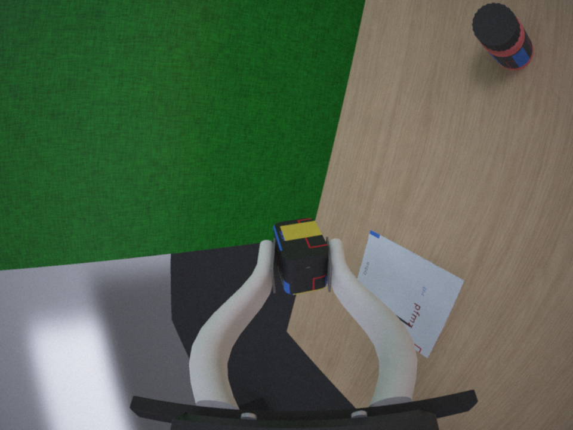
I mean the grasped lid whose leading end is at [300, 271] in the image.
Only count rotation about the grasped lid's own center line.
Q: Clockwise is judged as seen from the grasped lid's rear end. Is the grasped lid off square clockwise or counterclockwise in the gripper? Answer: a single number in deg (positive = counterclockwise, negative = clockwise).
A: +13
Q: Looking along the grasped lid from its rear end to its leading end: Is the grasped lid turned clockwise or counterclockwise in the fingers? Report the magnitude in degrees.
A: 13° counterclockwise
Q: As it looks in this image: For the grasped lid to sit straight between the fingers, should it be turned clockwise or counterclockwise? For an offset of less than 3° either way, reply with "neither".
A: clockwise
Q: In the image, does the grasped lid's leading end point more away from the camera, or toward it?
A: away
